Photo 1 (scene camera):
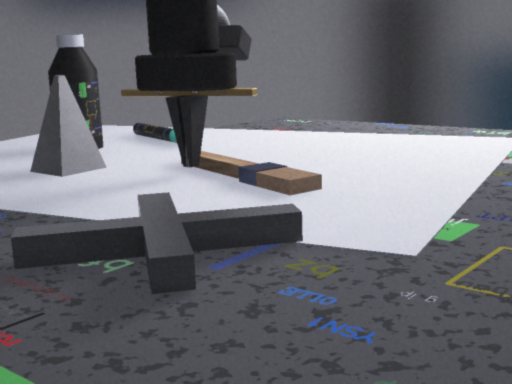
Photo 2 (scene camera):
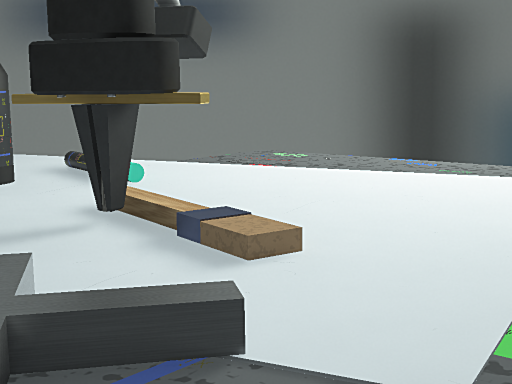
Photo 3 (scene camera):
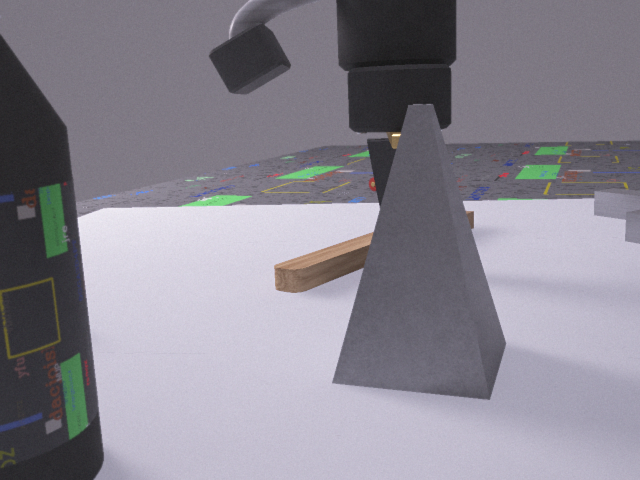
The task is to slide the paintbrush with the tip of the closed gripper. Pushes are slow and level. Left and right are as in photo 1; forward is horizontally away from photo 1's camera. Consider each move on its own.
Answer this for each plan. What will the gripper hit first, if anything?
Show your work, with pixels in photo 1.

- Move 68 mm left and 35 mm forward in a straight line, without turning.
Path of the gripper's tip: (191, 166) to (122, 162)
Height above the table: 8 mm to 8 mm
After 61 mm, the body of the gripper hits the steel pyramid at (73, 95).
Answer: The steel pyramid

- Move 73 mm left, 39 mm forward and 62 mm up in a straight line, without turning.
Path of the gripper's tip: (191, 166) to (112, 96)
Height above the table: 8 mm to 70 mm
Nothing is in the way.
Answer: Nothing

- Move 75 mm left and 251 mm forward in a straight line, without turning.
Path of the gripper's tip: (191, 166) to (150, 132)
Height above the table: 8 mm to 8 mm
After 42 mm, a finger hits the paintbrush at (190, 154).
Answer: The paintbrush

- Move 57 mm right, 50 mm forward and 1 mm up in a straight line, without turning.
Path of the gripper's tip: (191, 166) to (254, 153)
Height above the table: 8 mm to 9 mm
After 13 mm, a finger hits the paintbrush at (211, 158).
Answer: The paintbrush
